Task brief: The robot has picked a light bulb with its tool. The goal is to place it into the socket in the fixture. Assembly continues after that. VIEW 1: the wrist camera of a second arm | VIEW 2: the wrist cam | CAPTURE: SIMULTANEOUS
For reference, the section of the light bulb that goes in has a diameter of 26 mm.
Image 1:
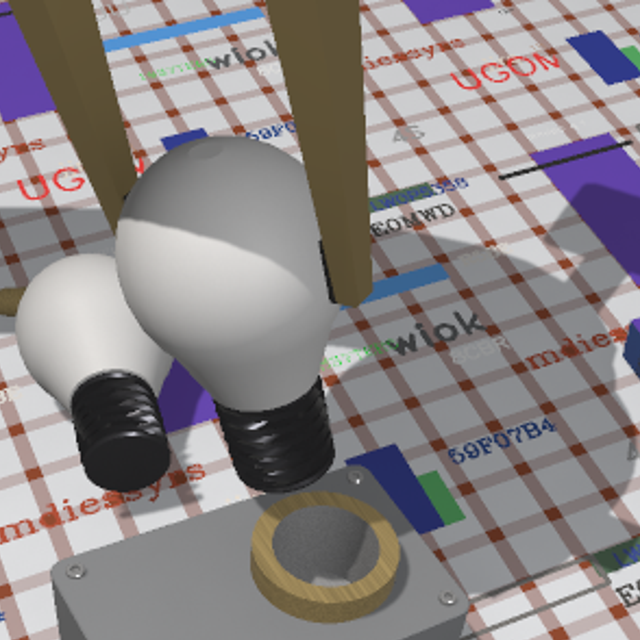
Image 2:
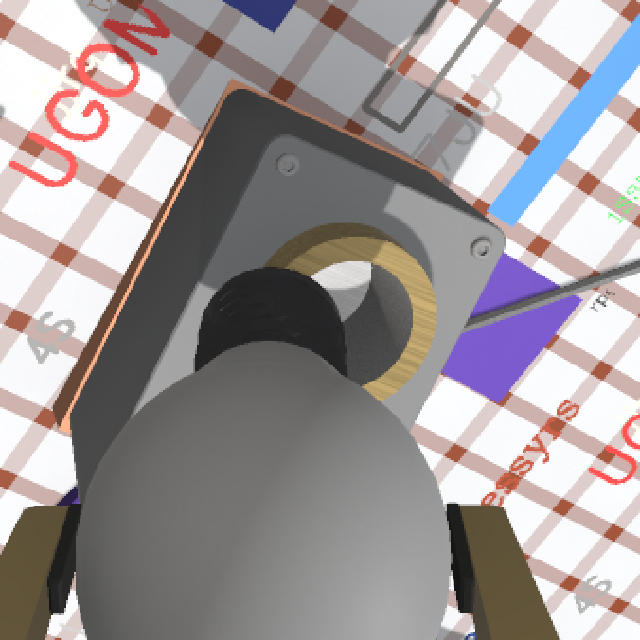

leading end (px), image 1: [285, 460]
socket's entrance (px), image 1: [326, 545]
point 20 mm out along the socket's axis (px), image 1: [334, 488]
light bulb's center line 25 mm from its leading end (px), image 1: [264, 378]
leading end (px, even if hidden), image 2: [272, 328]
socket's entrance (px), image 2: [348, 326]
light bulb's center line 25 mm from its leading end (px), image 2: [269, 410]
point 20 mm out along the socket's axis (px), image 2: [381, 373]
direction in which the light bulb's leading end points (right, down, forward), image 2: [0.00, -0.29, 0.96]
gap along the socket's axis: 12.2 mm
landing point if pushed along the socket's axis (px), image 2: [257, 301]
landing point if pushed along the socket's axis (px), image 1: [282, 495]
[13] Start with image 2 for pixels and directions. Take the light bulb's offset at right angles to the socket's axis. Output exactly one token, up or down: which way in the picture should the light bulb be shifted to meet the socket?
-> down
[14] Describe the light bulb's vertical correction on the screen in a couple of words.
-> Move it down
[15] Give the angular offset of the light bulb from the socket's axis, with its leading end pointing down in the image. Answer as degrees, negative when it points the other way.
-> -5
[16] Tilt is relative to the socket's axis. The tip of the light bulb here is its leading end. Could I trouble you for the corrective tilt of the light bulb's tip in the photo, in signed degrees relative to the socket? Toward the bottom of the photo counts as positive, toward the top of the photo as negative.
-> +5°
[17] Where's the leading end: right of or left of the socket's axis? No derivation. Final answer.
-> left
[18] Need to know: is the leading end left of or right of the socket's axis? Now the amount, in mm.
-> 18.1 mm left
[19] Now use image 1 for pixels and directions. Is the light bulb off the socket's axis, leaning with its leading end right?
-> yes
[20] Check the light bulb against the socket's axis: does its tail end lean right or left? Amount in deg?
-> 15 degrees left
